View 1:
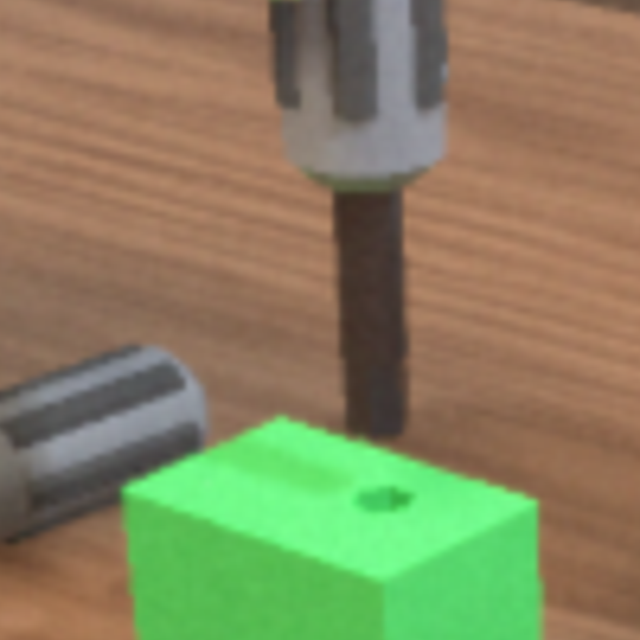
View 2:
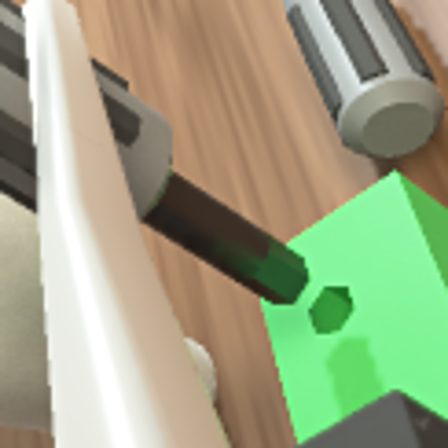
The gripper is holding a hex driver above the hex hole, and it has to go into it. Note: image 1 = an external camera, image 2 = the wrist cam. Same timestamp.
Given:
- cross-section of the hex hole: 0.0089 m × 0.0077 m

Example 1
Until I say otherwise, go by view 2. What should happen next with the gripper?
It's lined up and straight, so guide it straight in.
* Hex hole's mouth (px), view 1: (382, 500)
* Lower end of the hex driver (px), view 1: (378, 429)
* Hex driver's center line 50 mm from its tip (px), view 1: (359, 33)
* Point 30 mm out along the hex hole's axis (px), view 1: (371, 275)
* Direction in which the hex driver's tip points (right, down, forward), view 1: [0.00, 0.85, 0.53]
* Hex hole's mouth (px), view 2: (331, 309)
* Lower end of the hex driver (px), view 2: (290, 282)
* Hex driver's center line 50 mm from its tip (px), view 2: (45, 124)
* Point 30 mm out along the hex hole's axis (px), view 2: (197, 223)
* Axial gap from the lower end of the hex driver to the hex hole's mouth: 9.7 mm
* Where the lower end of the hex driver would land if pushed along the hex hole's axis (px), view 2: (331, 309)
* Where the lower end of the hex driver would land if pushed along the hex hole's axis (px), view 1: (381, 500)
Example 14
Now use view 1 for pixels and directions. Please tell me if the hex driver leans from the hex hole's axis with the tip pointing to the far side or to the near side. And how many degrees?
0 deg
